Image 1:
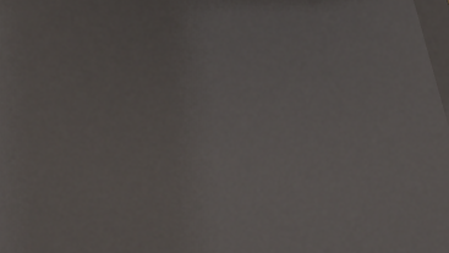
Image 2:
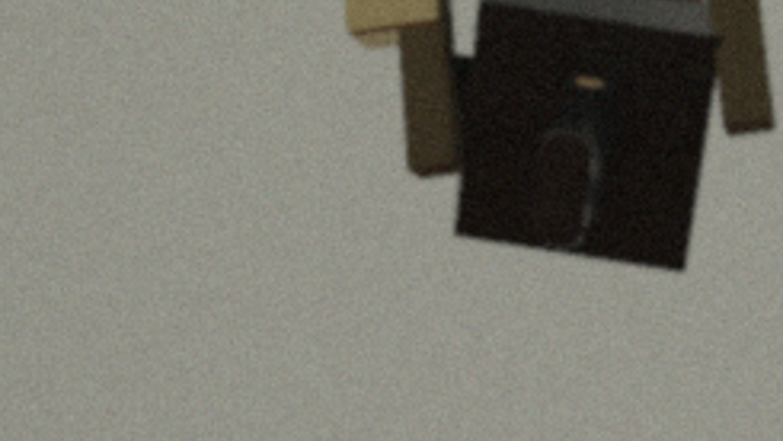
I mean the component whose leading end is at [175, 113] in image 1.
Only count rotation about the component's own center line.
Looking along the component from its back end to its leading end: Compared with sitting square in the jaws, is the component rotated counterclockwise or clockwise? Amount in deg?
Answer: Counterclockwise, 17.4°

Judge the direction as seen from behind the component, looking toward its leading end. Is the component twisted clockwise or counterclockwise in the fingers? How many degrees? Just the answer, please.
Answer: Counterclockwise, 17.4°

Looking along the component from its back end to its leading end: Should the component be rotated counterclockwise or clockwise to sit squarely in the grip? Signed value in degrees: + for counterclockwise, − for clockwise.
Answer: -17.4

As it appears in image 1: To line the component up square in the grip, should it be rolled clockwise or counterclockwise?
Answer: Clockwise

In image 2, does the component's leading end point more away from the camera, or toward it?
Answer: Toward
